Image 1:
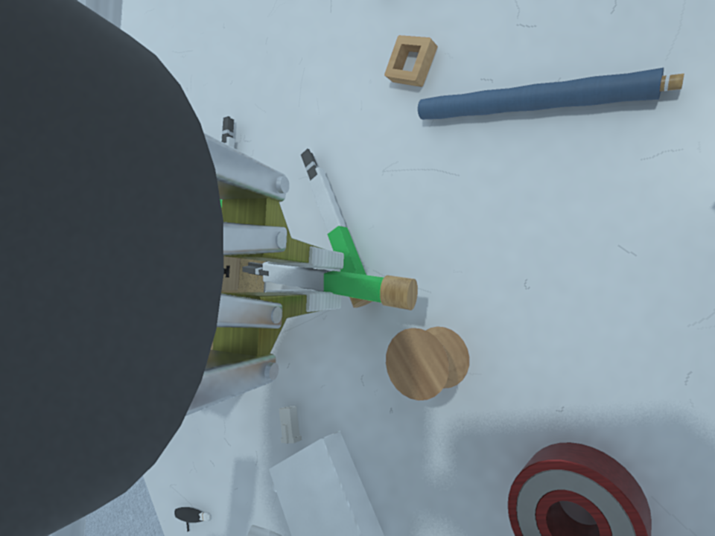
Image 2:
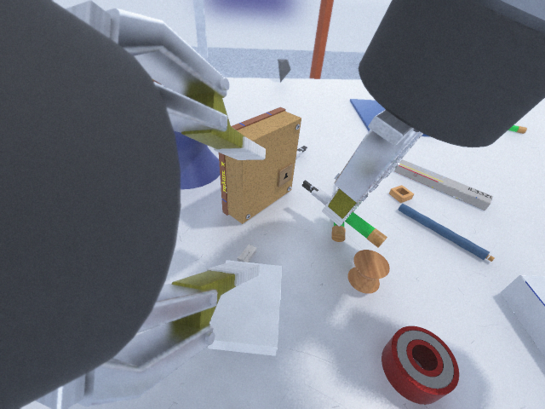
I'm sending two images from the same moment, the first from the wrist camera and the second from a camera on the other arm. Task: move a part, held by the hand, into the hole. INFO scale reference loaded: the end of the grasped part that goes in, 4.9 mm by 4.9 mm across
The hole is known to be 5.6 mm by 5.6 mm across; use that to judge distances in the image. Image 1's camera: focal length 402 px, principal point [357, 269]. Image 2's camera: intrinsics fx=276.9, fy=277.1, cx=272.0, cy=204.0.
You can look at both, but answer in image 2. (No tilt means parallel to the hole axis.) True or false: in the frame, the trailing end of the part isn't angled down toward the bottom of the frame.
False
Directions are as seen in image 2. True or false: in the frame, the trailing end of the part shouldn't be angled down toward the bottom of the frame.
True
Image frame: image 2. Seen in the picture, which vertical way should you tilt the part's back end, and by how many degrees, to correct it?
Up, 8°
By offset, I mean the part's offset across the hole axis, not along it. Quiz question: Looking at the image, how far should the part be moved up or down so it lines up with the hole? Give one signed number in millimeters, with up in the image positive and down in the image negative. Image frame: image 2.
-2.2 mm
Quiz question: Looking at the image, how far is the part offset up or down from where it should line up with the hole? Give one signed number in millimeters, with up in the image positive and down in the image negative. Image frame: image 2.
+2.2 mm
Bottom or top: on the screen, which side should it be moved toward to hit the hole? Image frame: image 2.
bottom
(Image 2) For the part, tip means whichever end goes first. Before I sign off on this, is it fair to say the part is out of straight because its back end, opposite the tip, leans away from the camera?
Yes
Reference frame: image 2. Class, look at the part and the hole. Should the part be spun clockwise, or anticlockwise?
clockwise
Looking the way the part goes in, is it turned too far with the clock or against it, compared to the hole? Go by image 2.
Against it
